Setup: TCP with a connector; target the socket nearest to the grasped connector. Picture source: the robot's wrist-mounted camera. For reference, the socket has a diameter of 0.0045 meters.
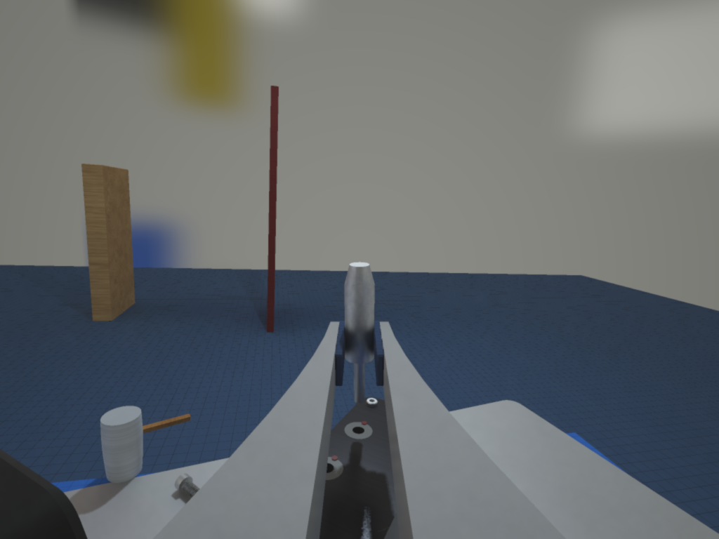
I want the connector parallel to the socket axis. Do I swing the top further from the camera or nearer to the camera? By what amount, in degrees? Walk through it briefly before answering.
If it were straight, the connector would be seen about 60° from end-on
It's seen about 57° from end-on
Its top leans 60 - 57 = 3° nearer to the camera, so its bottom points further from the camera
Answer: Further, 3°
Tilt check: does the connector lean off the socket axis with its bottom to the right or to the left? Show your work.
Bottom at (359, 401)
50 mm back along its center line: (359, 270)
If it were straight, that would be at (368, 268)
The difference has a component of 8.6 px to the left
At about 2.93 px/mm, that's 8.6 / 2.93 = 2.9 mm
Its top leans asin(2.9 / 50) = 3° that way, so its bottom points to the right
Answer: Right
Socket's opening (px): (358, 430)
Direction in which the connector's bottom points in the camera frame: [0.00, 0.97, 0.24]
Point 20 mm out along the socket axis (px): (361, 380)
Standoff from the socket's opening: 11.4 mm
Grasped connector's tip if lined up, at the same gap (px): (360, 402)
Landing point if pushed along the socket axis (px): (357, 429)
